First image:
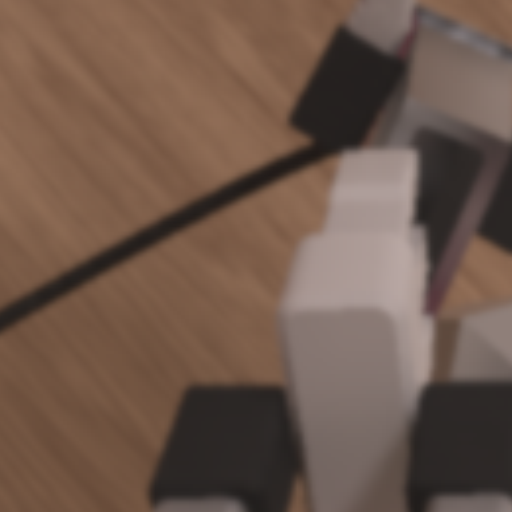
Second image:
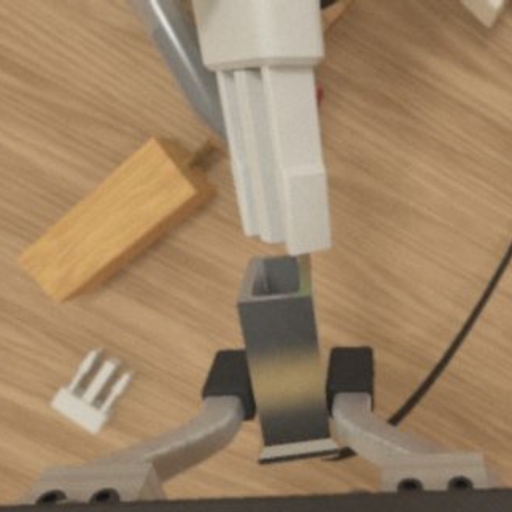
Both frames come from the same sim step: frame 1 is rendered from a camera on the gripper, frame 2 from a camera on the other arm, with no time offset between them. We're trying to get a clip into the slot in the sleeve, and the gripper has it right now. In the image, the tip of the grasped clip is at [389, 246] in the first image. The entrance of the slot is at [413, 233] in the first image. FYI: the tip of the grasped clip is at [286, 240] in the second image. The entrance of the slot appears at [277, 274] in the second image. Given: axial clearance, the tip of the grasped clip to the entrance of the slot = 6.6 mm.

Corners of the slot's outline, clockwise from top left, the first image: [418, 122], [489, 152], [408, 335], [341, 310]
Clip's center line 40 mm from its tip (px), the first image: [360, 428]
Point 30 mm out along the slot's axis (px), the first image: [398, 354]
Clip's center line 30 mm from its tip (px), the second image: [260, 62]
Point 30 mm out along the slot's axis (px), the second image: [251, 106]
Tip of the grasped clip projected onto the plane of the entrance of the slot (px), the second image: [290, 273]
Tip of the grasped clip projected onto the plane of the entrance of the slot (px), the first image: [393, 222]

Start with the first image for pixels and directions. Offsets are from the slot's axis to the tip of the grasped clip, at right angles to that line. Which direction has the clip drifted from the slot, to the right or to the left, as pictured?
It has drifted to the left.

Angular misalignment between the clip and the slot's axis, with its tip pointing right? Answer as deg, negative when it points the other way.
0

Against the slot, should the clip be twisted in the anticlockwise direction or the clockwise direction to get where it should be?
clockwise

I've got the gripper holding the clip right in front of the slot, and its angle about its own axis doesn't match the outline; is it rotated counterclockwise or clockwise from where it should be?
It's rotated 26° counterclockwise from where it should be.
